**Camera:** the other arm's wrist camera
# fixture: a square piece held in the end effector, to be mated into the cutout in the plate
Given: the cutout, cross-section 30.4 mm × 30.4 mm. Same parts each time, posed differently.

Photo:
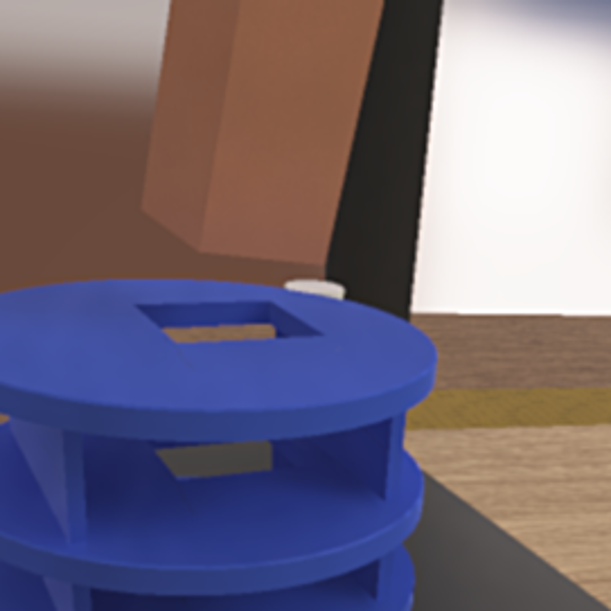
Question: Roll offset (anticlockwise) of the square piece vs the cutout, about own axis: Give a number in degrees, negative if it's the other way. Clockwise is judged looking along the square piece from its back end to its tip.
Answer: 7

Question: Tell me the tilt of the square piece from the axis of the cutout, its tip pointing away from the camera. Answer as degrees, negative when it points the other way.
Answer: 3
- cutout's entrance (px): [227, 319]

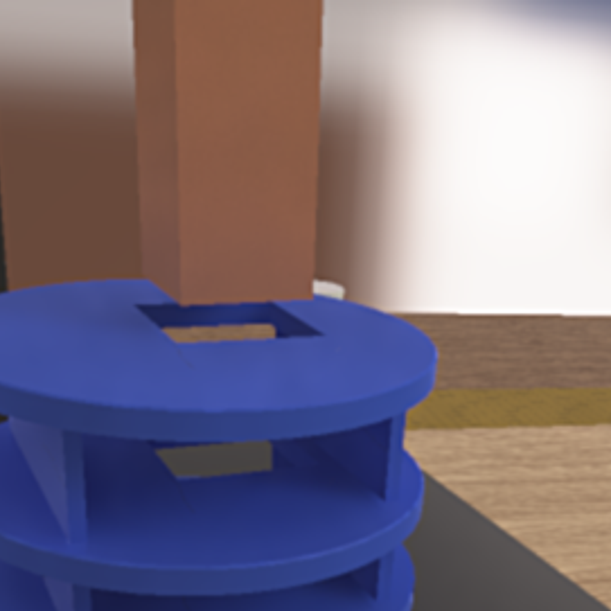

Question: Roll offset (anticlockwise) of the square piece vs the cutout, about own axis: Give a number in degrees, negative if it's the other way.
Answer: 0

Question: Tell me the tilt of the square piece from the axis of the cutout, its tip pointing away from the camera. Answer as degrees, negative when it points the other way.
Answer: 0
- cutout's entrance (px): [227, 319]

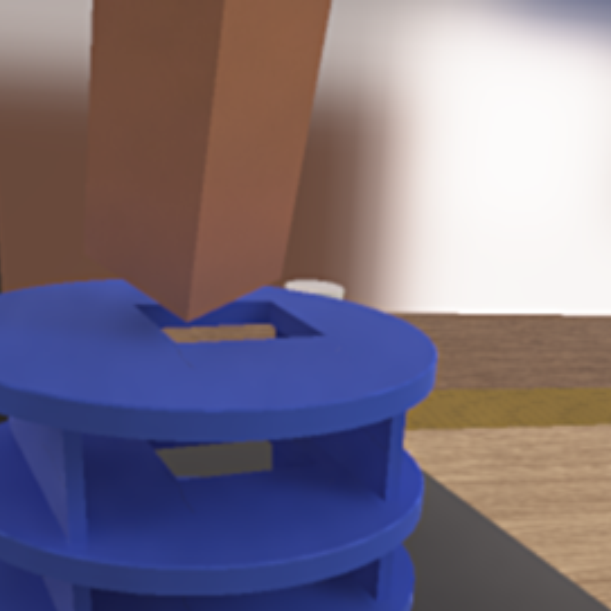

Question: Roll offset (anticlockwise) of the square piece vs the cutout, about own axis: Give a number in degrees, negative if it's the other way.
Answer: 30

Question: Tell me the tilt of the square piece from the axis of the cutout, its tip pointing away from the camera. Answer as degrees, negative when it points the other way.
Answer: 20
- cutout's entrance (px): [227, 319]

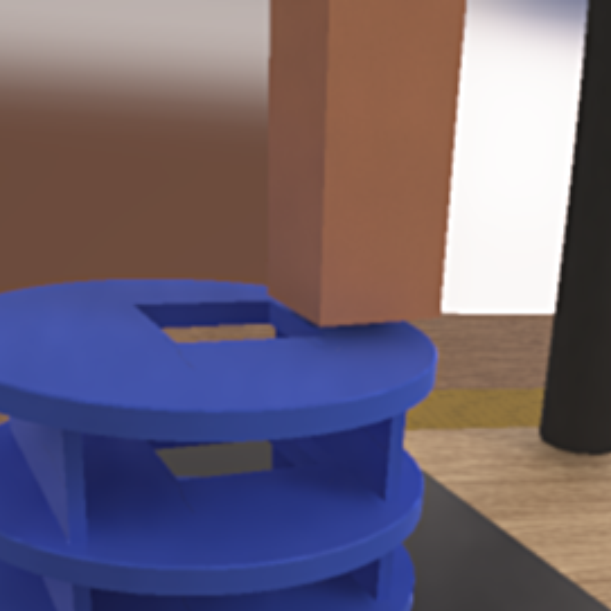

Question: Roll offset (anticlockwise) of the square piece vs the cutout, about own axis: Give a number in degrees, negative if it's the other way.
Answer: 0

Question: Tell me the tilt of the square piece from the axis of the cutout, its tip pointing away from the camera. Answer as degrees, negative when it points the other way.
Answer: 0
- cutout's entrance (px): [227, 319]

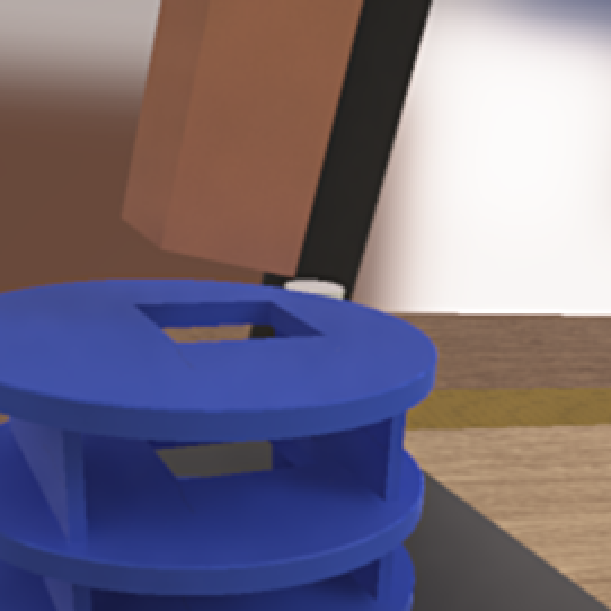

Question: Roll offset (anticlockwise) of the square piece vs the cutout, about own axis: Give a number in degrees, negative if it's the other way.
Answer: 1

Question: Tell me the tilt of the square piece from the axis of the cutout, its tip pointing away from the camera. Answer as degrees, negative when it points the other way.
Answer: -2
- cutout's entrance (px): [227, 319]

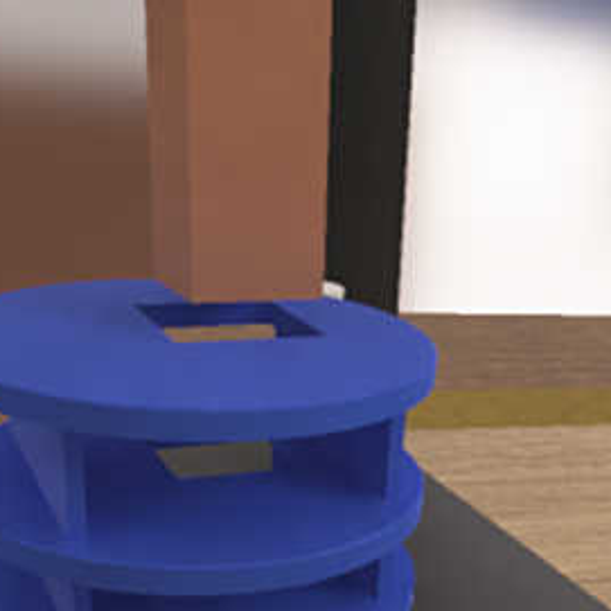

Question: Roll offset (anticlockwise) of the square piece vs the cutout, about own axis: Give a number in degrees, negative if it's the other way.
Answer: -1

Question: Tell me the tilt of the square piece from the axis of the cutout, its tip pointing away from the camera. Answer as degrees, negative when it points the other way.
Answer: -3
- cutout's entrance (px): [227, 319]

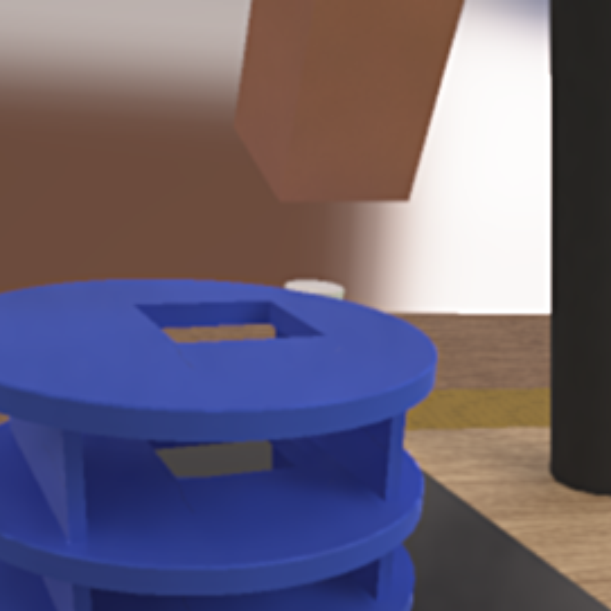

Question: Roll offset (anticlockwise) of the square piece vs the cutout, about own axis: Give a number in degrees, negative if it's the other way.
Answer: 0

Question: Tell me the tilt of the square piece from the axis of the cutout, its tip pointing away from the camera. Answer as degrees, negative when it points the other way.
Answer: 21
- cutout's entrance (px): [227, 319]

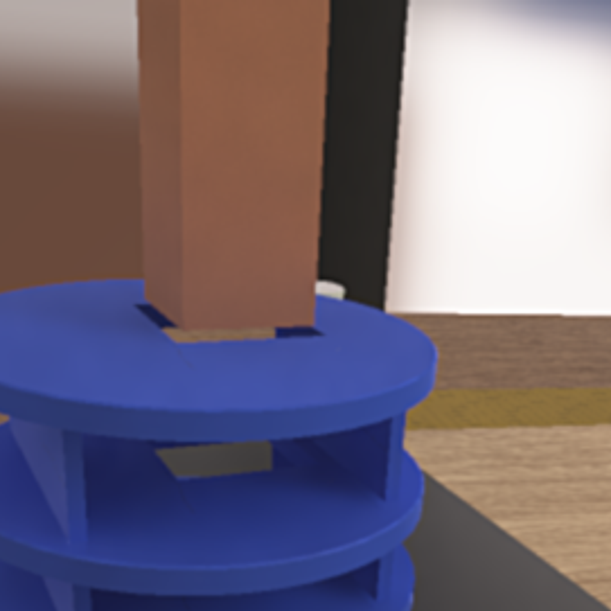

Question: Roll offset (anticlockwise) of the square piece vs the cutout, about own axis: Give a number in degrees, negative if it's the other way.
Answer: 0

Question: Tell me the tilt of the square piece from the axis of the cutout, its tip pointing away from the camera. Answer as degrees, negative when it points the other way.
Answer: 0
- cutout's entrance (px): [227, 319]
